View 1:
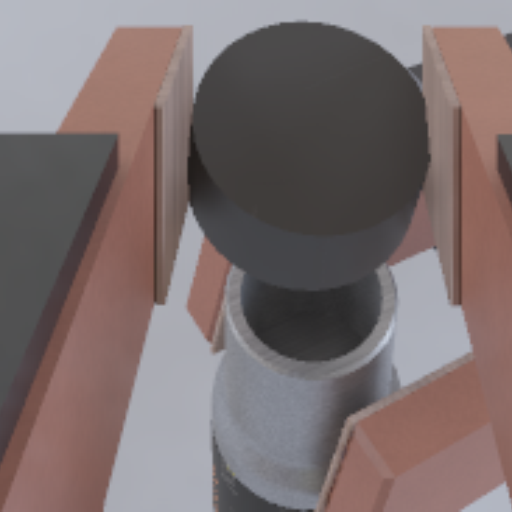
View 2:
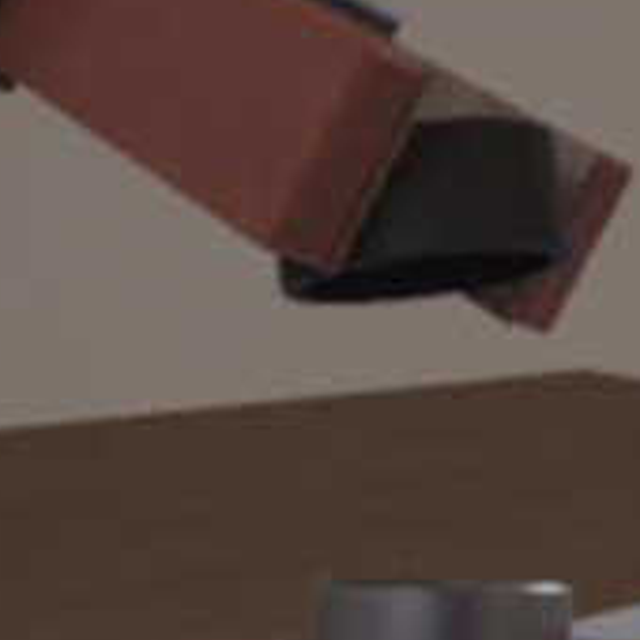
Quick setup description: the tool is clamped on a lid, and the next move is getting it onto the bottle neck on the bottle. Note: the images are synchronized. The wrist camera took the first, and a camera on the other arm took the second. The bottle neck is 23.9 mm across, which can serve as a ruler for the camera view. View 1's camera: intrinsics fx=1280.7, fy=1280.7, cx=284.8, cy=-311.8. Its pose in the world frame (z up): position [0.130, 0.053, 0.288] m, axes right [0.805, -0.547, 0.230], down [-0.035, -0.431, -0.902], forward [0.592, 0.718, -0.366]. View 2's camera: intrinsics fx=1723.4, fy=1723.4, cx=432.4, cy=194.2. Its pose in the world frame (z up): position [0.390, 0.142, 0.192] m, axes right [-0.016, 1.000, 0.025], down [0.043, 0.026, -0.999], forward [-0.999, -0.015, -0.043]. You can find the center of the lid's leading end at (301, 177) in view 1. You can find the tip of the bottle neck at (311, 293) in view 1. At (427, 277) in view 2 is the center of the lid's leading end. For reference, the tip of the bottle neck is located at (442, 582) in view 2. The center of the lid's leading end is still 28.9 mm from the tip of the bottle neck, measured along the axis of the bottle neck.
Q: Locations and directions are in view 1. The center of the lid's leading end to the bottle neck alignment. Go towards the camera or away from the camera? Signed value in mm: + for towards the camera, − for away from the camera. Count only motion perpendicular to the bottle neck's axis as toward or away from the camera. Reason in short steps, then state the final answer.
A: View 1: leading end at (301, 177), bottle neck at (311, 293)
View 2: leading end at (427, 277), bottle neck at (442, 582)
Let g be the gap along the axis, d the offset away from view 1's camera, and s the offset to the right in view 1
s ≈ -1.9 mm
In view 1 it looks 12.9 mm out along the axis: 0.56 g + 0.83 d + 0.01 s = 12.9
In view 2 it looks 28.9 mm out along the axis: 1.0 g = 28.9
Solving: g = 28.9 mm, d = -3.9 mm
Answer: -3.9

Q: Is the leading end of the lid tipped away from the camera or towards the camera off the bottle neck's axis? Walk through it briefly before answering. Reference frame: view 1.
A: If it were straight, the lid would be seen about 39° from end-on
It's seen about 32° from end-on
Its back end leans 39 - 32 = 7° towards the camera, so its leading end points away from the camera
Answer: away
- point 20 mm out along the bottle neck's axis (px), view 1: (315, 197)
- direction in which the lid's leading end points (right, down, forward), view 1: [-0.11, 0.79, 0.61]
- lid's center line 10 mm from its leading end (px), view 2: (413, 178)
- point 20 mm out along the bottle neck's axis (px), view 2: (447, 364)
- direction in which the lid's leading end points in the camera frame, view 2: [0.13, 0.97, -0.20]
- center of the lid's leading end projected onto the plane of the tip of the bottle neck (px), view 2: (418, 581)
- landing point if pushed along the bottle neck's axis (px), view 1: (296, 320)

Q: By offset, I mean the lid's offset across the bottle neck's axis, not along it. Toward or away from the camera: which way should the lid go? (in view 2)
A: Toward the camera
